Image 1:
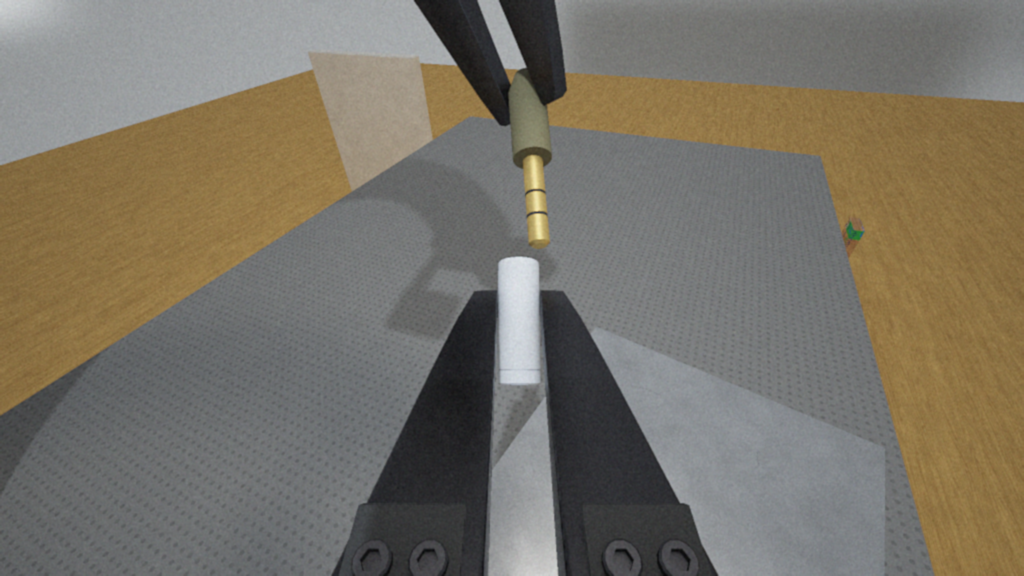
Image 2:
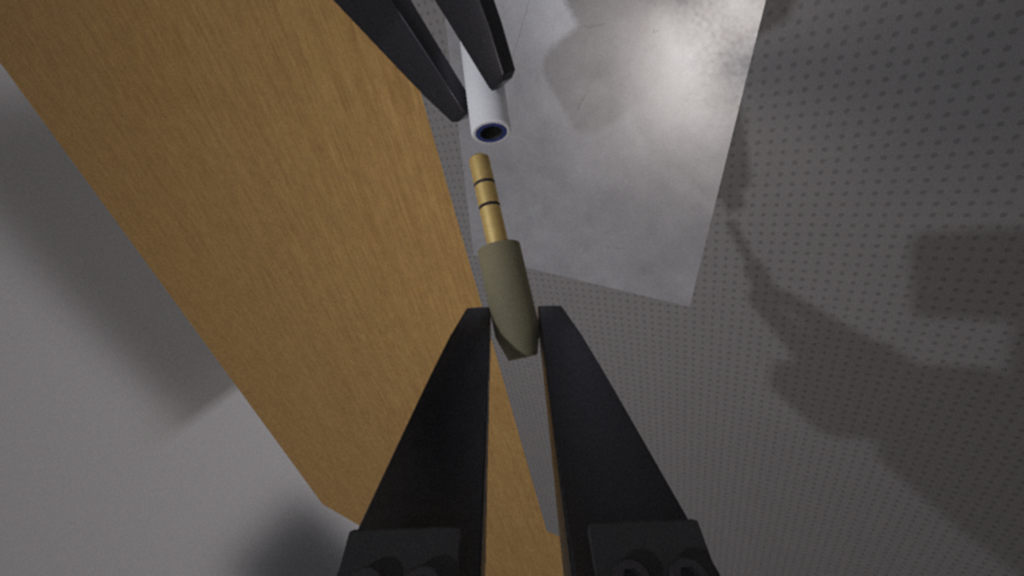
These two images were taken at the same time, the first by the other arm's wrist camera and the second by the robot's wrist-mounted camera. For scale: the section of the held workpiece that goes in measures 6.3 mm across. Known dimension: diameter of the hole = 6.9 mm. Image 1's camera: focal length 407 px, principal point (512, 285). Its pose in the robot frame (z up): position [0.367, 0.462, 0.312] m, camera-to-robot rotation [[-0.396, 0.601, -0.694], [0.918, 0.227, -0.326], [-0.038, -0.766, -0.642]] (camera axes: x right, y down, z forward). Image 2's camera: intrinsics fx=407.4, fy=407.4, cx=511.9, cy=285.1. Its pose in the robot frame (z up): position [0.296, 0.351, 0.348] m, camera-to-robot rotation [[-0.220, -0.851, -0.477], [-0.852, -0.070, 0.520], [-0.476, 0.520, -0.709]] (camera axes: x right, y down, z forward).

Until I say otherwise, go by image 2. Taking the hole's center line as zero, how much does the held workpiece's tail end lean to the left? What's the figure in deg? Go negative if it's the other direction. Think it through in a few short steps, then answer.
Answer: Leading end at (478, 157)
50 mm back along its center line: (513, 314)
If it were straight, that would be at (498, 316)
The difference has a component of 14.8 px to the right
At about 3.57 px/mm, that's 14.8 / 3.57 = 4.1 mm
Its tail end leans asin(4.1 / 50) = 5° that way, so its leading end points to the left
Final answer: -5
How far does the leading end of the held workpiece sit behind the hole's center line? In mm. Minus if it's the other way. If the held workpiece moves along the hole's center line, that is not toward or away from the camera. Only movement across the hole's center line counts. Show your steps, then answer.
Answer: Image 2: leading end at (478, 157), hole at (491, 133)
Image 1: leading end at (539, 246), hole at (518, 262)
Let g be the gap along the axis, d the offset away from image 2's camera, and s the offset to the right in image 2
s ≈ -4.8 mm
In image 2 it looks 6.3 mm out along the axis: 0.83 g + 0.55 d + 0.01 s = 6.3
In image 1 it looks 4.9 mm out along the axis: 0.96 g - 0.2 d - 0.2 s = 4.9
Solving: g = 5.0 mm, d = 4.1 mm
Final answer: 4.1
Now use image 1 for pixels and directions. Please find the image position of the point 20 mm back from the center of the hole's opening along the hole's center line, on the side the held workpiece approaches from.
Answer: (518, 200)
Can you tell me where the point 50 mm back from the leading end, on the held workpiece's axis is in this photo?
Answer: (528, 106)
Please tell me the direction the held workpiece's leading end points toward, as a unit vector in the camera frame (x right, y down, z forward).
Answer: [0.06, 0.96, -0.29]
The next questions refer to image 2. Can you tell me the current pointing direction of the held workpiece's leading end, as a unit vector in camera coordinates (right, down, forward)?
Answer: [-0.21, -0.95, 0.22]
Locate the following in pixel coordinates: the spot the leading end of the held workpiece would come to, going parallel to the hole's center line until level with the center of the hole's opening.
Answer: (476, 142)
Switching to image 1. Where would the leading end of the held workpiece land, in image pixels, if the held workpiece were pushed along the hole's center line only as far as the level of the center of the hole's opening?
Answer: (539, 262)
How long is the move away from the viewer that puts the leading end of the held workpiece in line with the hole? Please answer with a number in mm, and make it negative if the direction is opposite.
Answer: 0.4
